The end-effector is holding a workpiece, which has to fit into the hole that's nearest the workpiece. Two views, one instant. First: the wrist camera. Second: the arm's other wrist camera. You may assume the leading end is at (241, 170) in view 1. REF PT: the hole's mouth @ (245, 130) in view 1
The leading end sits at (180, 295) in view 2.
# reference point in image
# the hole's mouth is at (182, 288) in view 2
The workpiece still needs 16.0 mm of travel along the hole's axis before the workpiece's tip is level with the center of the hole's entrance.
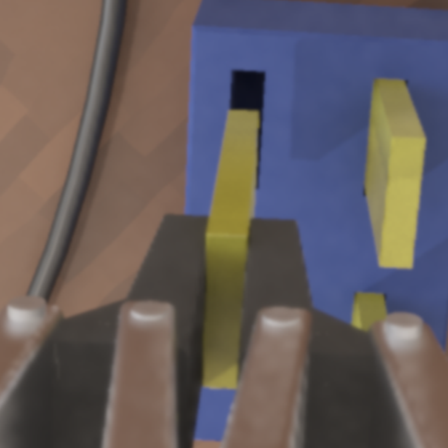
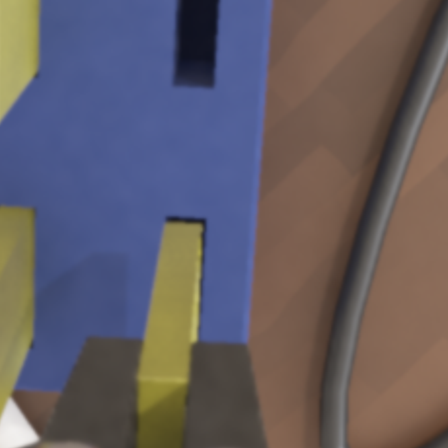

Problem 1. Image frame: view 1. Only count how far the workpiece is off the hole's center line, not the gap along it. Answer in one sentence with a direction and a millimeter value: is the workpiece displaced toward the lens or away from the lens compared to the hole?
It is displaced 3.9 mm away from the lens.
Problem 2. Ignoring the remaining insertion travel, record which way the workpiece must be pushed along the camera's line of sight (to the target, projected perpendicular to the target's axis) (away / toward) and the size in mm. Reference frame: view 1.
Toward, 3.9 mm
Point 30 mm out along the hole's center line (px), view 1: (240, 172)
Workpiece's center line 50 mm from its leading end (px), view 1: (230, 261)
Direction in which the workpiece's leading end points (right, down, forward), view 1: [0.02, -0.34, 0.94]
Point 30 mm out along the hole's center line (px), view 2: (175, 345)
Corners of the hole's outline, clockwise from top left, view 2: (165, 215), (206, 218), (198, 358), (158, 356)
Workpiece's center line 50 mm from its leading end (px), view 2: (167, 409)
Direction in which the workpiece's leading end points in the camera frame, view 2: [0.02, -0.34, 0.94]
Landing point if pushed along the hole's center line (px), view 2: (183, 267)
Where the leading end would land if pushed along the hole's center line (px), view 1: (244, 147)
